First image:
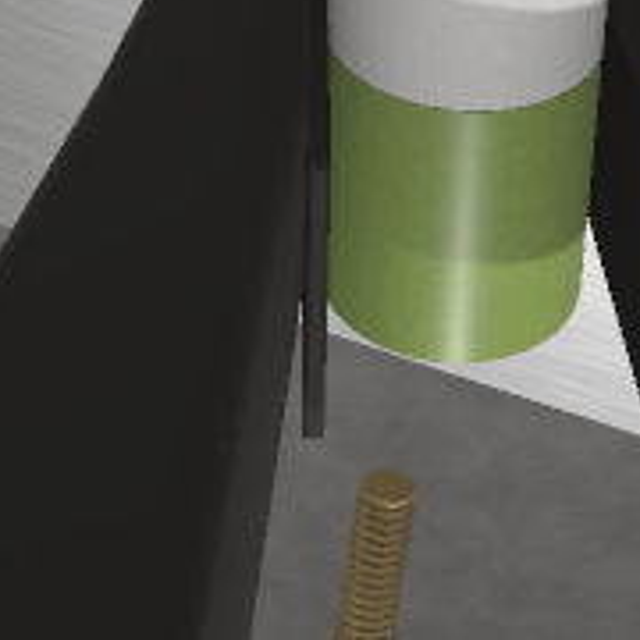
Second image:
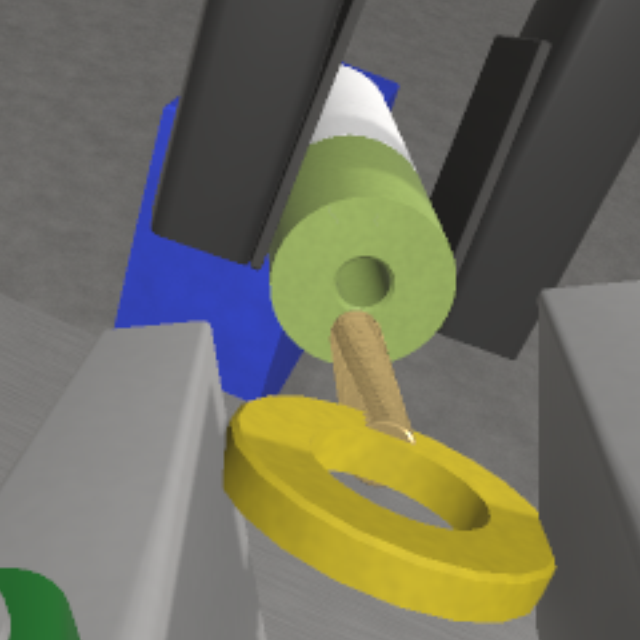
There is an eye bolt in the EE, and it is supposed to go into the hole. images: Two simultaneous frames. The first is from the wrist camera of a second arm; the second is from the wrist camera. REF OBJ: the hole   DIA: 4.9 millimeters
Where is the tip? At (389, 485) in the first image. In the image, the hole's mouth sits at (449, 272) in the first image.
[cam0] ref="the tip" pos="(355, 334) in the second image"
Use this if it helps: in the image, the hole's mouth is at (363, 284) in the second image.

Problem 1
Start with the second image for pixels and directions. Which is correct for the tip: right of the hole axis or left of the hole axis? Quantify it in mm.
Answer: left, 2 mm
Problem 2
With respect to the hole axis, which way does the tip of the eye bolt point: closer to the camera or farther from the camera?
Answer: farther
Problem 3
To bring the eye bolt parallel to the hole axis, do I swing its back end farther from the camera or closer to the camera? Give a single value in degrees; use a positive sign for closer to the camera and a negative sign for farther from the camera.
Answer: -12.5
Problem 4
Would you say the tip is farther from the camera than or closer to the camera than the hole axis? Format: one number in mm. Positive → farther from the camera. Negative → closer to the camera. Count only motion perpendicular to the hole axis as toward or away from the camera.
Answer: -4
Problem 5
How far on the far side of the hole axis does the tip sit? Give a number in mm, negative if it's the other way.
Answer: -4
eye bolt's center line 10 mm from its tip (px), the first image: (367, 615)
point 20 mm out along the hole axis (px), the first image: (434, 507)
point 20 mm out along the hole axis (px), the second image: (390, 399)
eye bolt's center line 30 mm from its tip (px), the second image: (390, 494)
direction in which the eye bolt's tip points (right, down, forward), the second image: [0.00, -0.25, 0.97]
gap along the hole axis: 16 mm
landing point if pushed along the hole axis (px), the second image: (338, 251)
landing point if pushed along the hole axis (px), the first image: (398, 293)
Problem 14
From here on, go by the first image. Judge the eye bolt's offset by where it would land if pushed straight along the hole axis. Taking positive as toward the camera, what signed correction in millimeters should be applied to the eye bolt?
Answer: -2 mm
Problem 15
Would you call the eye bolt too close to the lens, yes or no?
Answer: Yes
